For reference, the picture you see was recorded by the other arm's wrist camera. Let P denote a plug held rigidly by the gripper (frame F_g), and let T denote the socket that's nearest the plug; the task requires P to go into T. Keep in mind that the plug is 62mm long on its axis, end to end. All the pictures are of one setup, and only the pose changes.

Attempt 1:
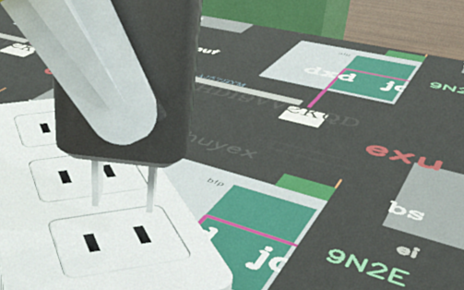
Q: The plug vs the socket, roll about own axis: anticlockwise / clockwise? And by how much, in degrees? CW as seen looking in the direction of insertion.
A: Clockwise, 25°

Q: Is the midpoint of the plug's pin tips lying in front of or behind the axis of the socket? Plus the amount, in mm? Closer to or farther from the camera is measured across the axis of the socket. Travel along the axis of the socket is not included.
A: Behind, 0.4 mm

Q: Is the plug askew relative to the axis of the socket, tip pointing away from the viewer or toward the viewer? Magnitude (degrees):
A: Away, 4°

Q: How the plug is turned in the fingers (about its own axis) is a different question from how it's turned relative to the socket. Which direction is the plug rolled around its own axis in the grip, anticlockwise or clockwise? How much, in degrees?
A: Clockwise, 8°

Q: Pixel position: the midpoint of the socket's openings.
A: [117, 238]

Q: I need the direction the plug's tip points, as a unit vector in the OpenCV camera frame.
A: [-0.01, 0.82, 0.57]

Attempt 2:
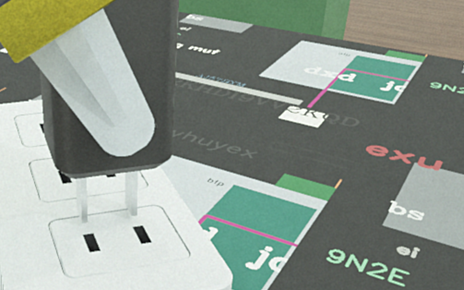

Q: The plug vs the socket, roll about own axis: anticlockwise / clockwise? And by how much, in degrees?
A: Clockwise, 1°

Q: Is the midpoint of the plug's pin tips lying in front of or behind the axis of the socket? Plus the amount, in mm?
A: Behind, 9.3 mm

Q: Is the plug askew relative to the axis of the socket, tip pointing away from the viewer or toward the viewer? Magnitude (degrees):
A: 0°

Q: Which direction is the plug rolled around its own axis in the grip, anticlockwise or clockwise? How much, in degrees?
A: Clockwise, 1°

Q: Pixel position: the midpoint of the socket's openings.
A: [117, 238]

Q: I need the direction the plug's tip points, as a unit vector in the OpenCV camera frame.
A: [0.01, 0.86, 0.51]

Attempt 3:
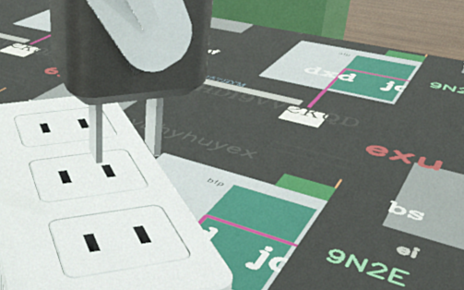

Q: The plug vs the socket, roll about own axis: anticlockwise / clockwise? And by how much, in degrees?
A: 0°

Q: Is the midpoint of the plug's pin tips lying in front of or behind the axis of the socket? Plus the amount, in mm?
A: In front, 4.3 mm

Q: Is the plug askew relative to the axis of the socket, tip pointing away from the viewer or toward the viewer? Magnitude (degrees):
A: Away, 2°

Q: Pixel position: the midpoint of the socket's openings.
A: [117, 238]

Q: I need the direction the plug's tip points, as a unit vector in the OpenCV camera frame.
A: [-0.01, 0.84, 0.54]

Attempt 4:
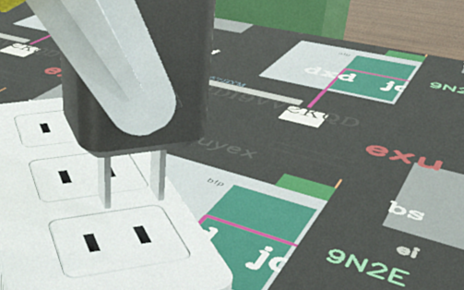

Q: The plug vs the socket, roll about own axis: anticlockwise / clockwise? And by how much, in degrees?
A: 0°

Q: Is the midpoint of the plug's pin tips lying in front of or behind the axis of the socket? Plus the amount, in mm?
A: In front, 0.3 mm

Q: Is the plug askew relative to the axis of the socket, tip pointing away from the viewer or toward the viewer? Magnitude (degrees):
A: 0°

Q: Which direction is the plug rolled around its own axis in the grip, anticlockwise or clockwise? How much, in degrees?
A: Anticlockwise, 11°

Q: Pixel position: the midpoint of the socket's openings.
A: [117, 238]

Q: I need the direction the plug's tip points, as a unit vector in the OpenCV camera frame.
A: [0.00, 0.86, 0.51]

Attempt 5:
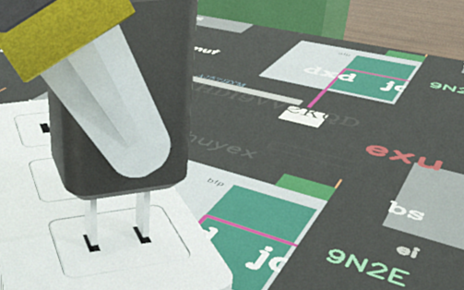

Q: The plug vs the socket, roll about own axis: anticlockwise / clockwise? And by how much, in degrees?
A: 0°

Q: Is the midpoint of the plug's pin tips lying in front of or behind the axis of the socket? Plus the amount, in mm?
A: 0.0 mm

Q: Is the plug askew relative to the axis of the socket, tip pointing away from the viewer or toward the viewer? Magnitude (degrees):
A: 0°

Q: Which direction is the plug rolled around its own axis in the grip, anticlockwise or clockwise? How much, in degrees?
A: 0°

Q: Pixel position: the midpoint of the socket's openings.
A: [117, 238]

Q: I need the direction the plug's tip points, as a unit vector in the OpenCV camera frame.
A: [0.00, 0.86, 0.51]

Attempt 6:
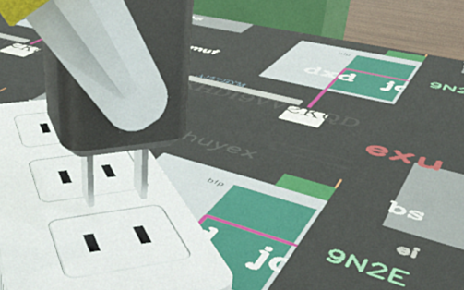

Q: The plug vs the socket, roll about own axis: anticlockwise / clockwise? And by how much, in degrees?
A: 0°

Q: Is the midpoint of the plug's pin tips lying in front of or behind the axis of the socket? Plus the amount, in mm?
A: Behind, 1.8 mm

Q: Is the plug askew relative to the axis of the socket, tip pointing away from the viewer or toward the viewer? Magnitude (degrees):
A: 0°

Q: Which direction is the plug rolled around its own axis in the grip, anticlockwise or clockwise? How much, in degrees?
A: 0°

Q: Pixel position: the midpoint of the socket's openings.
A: [117, 238]

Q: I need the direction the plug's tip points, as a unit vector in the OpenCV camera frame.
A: [0.00, 0.86, 0.51]

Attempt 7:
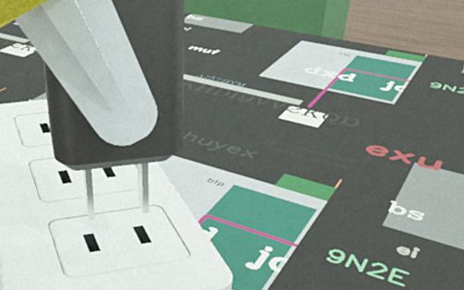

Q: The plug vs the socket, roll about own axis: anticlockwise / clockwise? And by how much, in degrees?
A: Clockwise, 7°

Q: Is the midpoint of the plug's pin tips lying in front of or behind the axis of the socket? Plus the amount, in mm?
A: 0.0 mm

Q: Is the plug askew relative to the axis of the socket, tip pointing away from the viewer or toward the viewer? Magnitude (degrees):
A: 0°

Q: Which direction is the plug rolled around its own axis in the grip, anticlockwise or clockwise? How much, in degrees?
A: 0°

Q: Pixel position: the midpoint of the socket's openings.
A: [117, 238]

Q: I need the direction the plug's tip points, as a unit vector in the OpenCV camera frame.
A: [0.04, 0.86, 0.50]

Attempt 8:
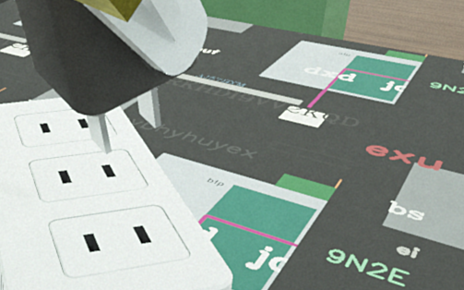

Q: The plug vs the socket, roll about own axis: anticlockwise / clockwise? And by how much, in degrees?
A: Anticlockwise, 15°

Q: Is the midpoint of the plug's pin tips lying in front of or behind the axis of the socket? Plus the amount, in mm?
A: In front, 0.7 mm

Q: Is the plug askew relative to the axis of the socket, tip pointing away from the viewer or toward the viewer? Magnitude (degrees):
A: Away, 17°

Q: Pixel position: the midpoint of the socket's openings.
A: [117, 238]

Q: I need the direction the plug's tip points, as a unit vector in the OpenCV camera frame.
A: [0.14, 0.67, 0.73]
